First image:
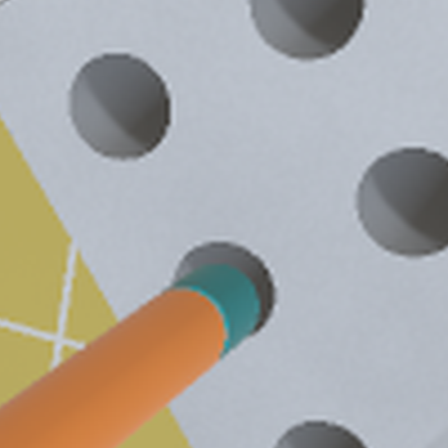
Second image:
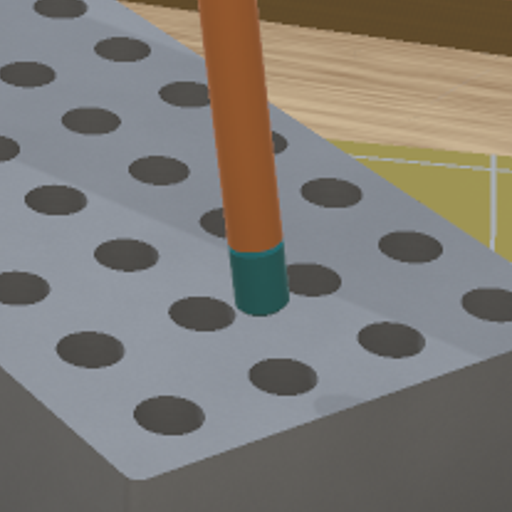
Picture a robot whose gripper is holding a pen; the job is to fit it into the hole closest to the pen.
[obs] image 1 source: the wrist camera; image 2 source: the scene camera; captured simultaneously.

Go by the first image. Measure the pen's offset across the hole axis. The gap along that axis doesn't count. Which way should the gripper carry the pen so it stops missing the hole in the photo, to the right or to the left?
It should carry it to the left.
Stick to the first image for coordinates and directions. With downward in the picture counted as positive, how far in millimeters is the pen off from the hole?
-4.3 mm
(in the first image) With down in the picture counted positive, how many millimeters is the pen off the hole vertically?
-4.3 mm
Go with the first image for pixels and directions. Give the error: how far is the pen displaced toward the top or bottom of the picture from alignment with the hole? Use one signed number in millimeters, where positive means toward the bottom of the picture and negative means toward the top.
-4.3 mm
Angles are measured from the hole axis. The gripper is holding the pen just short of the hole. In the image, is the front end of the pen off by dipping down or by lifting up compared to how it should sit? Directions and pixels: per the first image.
down
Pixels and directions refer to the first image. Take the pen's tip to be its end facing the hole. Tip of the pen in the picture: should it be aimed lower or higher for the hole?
higher
